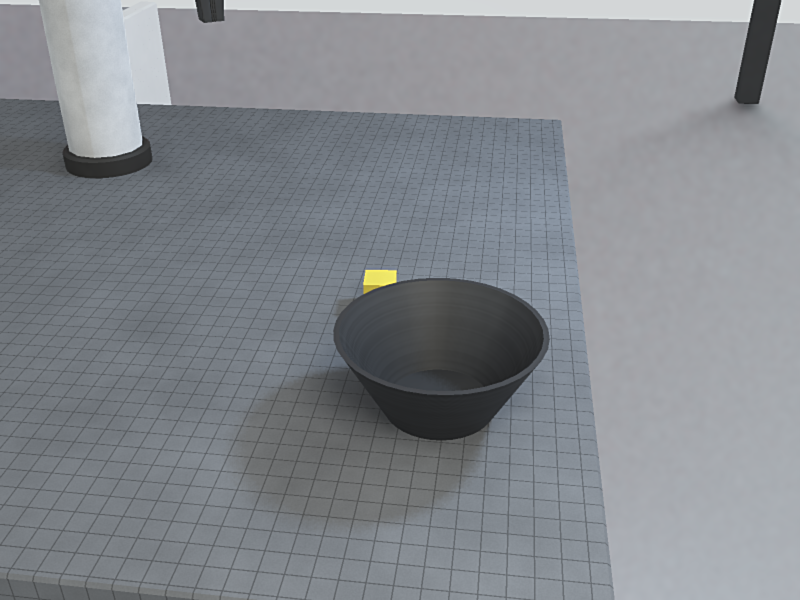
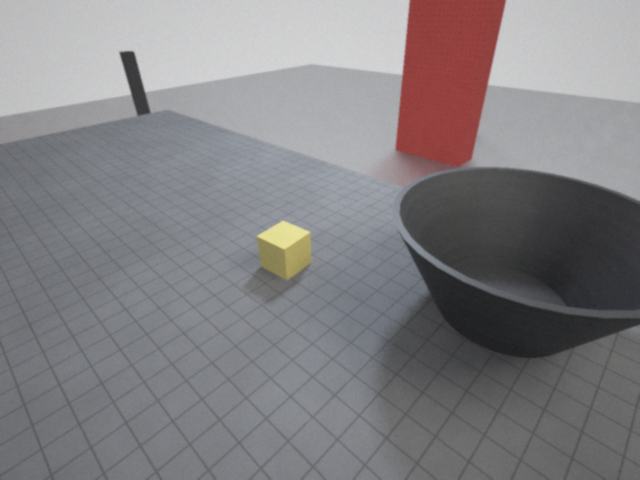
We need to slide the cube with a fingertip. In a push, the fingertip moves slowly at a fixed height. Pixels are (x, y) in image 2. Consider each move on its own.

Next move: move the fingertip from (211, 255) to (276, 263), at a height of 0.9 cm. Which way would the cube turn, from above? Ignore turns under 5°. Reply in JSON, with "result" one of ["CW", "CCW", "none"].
{"result": "CCW"}

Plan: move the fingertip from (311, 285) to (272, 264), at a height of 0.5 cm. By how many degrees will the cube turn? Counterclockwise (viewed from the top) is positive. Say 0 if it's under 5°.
-58

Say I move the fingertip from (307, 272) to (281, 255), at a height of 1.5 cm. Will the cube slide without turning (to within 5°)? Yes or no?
No

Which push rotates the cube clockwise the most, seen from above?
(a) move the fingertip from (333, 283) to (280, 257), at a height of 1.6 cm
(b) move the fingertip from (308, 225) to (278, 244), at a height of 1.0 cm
(a)
